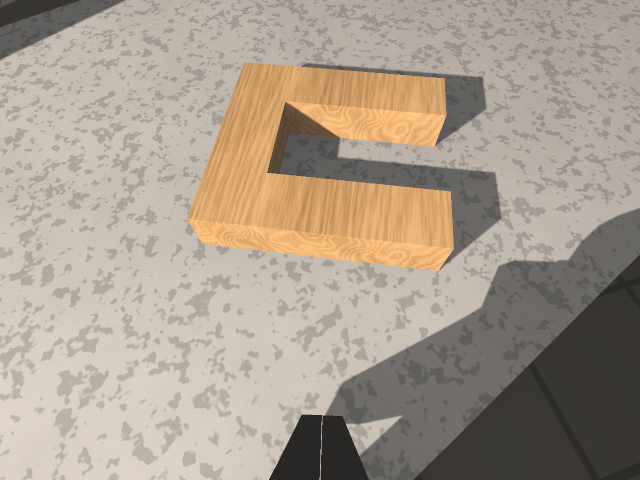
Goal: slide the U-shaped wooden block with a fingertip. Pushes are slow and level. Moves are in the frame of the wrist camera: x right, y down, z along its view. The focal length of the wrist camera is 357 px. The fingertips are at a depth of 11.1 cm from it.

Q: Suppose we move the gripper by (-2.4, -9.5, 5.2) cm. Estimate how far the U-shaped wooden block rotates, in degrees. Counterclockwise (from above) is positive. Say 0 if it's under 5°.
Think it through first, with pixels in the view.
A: The push goes from (321, 425) to (269, 159).
In the view, it goes mostly up.
The center of mass is at (316, 154). Projected to the push's height, it's at (317, 160).
The push's line passes left of the center of mass.
Pushing up, left of the center of mass, turns it clockwise.
Answer: -19

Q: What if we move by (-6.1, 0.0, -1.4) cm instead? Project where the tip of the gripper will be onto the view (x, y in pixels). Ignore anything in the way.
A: (98, 452)

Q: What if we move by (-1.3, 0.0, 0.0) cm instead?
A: (280, 425)
